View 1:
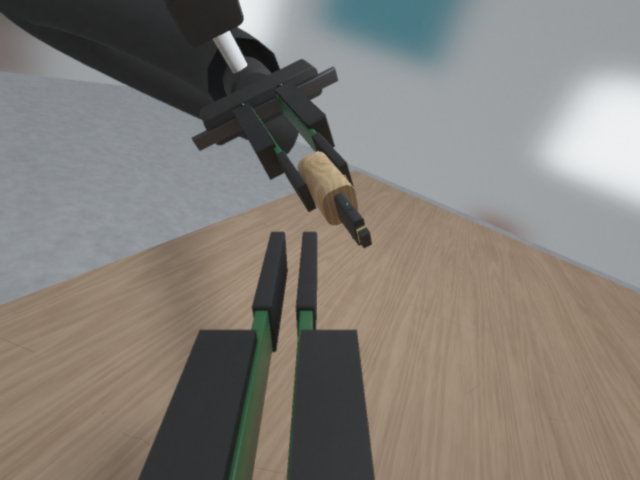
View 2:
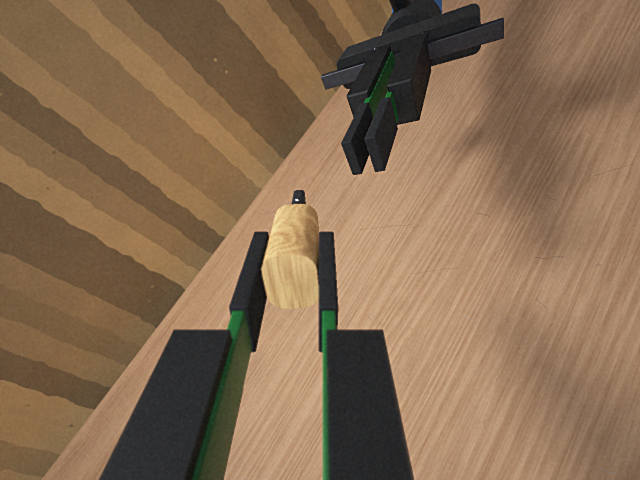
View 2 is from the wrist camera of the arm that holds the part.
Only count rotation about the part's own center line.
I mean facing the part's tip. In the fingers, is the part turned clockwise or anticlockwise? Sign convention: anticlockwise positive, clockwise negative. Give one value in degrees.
-4
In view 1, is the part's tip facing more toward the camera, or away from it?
toward
